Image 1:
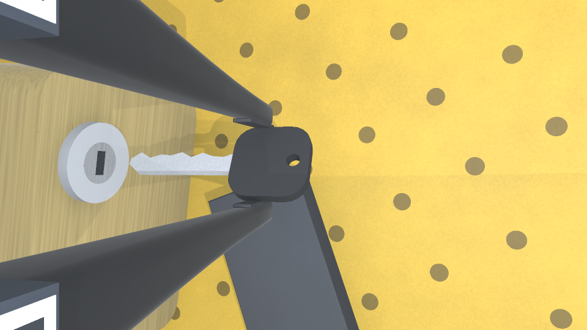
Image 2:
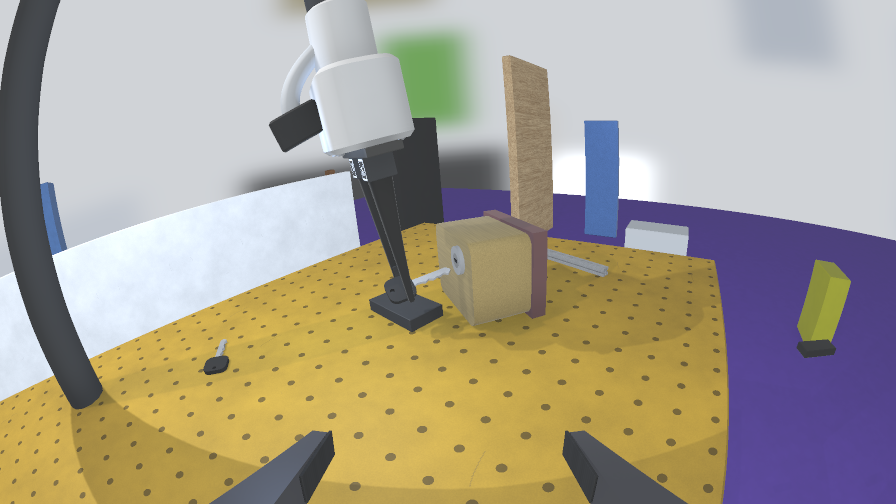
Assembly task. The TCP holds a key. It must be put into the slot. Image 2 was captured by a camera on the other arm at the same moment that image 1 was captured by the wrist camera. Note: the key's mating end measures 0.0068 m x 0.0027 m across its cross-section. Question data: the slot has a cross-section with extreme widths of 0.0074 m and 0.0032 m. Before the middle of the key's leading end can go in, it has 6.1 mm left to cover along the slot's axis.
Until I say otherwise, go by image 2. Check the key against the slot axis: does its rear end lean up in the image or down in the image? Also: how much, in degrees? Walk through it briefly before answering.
Leading end at [449, 269]
50 mm back along its center line: [394, 291]
If it were straight, that would be at [391, 281]
The difference has a component of 10.5 px down in the image
At about 1.24 px/mm, that's 10.5 / 1.24 = 8.5 mm
Its rear end leans asin(8.5 / 50) = 10° that way, so its leading end points up in the image
=> Down, 10 degrees
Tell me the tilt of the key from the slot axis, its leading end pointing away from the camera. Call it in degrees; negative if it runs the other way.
3
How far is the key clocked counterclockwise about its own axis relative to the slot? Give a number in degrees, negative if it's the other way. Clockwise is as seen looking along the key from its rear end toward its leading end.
-30
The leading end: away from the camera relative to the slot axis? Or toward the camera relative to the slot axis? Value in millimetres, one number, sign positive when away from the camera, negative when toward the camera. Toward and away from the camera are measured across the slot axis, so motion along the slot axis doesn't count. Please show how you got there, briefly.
Image 2: leading end at [449, 269], slot at [455, 260]
Image 1: leading end at [132, 163], slot at [100, 163]
Let g be the gap along the axis, d the offset away from image 2's camera, and s the offset downward in image 2
s ≈ 6.7 mm
In image 2 it looks 6.4 mm out along the axis: 0.96 g + 0.29 d = 6.4
In image 1 it looks -1.4 mm across the axis (down is positive): 0.89 d - 0.46 s = -1.4
Solving: g = 6.1 mm, d = 1.9 mm
=> 1.9
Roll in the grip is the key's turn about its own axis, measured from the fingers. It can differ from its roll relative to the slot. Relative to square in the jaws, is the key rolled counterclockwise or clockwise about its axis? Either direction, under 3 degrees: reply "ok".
Clockwise
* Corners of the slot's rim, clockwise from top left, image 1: [97, 150], [105, 151], [103, 175], [95, 175]
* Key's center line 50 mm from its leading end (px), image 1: [286, 163]
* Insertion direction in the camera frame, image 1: [-0.93, -0.11, 0.36]
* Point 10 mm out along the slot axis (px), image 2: [444, 262]
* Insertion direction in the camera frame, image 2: [0.94, -0.17, 0.28]
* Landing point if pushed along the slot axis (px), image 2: [456, 268]
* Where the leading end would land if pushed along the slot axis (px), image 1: [117, 161]
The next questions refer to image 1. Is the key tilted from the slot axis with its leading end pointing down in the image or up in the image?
Down
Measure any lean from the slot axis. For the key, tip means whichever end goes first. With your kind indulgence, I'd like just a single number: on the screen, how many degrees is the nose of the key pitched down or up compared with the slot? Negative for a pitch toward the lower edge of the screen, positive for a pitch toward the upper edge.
-7°
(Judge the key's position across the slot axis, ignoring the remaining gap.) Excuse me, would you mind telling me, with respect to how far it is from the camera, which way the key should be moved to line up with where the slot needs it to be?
Nearer the camera
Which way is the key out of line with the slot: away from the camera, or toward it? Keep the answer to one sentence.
It is out of line away from the camera.
